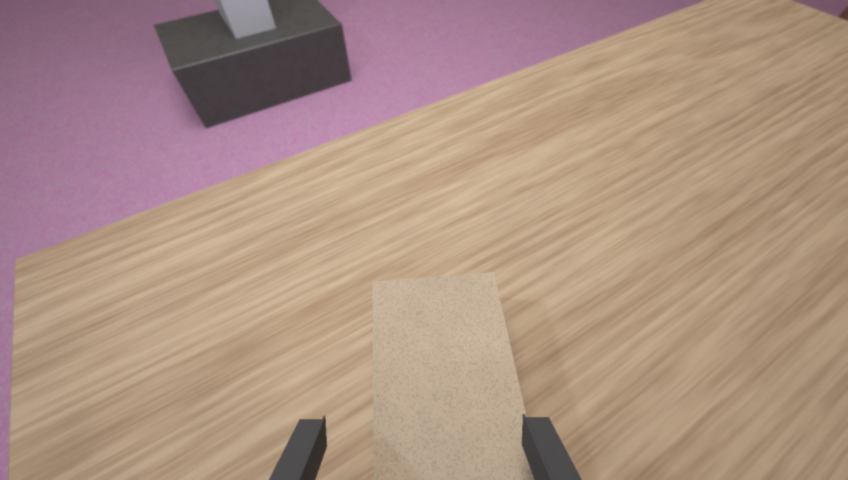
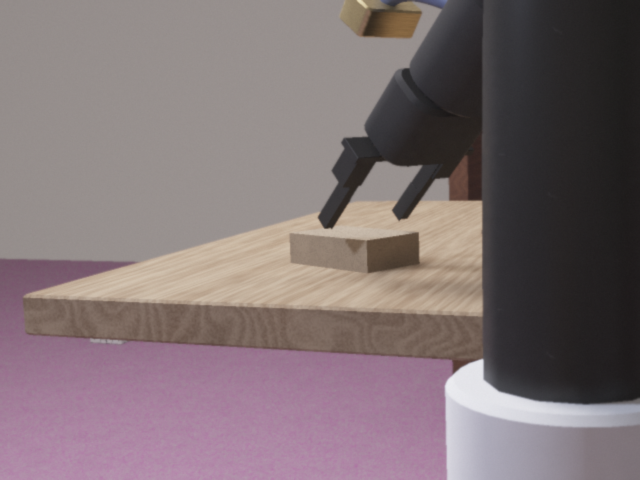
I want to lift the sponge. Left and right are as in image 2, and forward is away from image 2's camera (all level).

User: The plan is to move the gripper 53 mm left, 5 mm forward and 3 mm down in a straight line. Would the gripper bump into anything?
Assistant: No
